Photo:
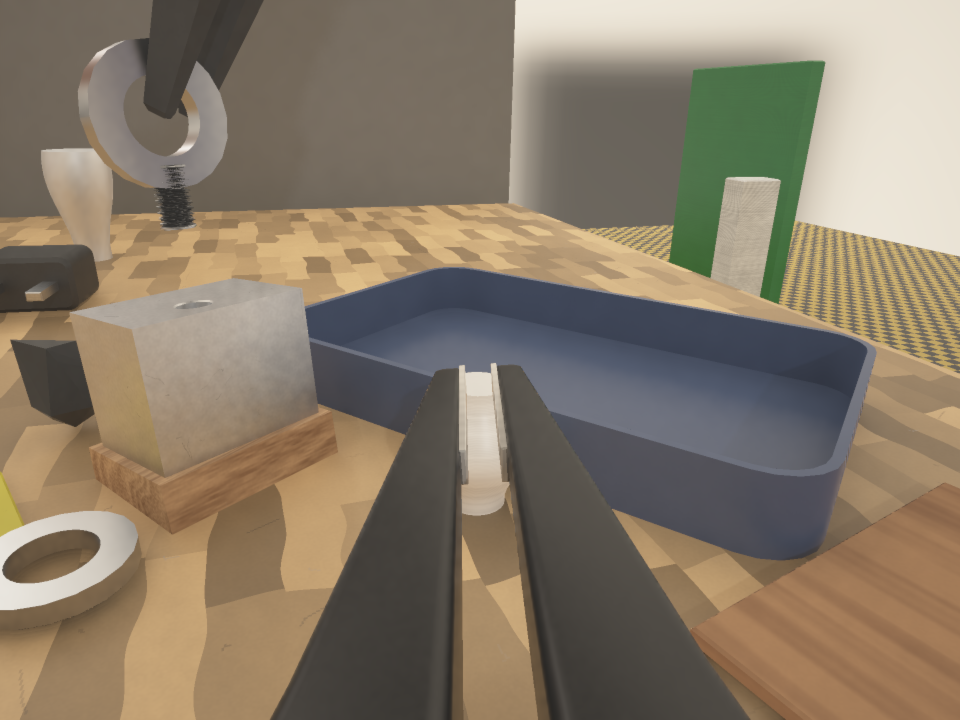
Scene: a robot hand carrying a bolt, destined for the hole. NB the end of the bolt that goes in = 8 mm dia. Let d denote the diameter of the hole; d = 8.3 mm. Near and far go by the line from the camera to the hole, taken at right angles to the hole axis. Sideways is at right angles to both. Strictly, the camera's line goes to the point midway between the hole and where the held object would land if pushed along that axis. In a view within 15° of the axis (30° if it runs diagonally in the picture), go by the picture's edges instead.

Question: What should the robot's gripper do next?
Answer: It's lined up and straight, so push it straight in.
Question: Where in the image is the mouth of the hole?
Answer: (193, 304)
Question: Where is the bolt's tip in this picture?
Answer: (179, 228)
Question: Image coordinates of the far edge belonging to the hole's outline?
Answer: (193, 301)
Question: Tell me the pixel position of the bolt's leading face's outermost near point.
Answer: (179, 229)
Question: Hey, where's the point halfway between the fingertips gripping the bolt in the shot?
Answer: (174, 115)
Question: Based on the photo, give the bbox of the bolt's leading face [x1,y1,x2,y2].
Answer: [161, 226, 196, 230]
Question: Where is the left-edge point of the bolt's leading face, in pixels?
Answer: (160, 229)
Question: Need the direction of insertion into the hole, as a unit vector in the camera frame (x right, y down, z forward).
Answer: [0.05, 0.95, 0.32]
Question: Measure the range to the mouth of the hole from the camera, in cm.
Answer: 17.0 cm
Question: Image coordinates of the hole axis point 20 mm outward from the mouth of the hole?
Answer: (177, 219)
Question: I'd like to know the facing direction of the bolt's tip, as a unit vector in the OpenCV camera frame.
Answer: [0.05, 0.95, 0.32]
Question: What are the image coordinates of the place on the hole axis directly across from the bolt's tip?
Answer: (179, 228)
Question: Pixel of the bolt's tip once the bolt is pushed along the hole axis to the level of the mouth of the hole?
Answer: (193, 304)
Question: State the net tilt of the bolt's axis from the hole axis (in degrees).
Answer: 0°
